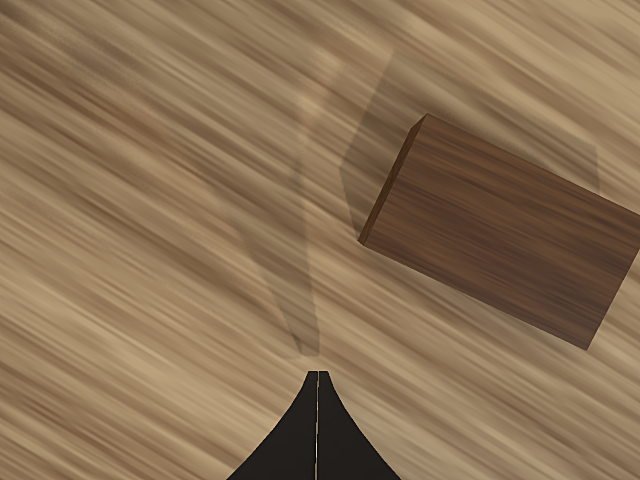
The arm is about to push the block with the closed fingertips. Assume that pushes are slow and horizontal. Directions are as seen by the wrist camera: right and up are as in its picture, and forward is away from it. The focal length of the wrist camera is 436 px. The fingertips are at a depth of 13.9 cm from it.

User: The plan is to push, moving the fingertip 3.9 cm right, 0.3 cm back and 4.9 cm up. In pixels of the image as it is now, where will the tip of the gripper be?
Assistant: (443, 225)

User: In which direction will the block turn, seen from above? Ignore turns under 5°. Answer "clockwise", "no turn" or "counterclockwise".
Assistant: clockwise

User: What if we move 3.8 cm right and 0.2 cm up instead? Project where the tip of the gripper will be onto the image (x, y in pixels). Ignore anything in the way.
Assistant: (437, 372)

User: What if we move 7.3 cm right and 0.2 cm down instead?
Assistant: (547, 385)
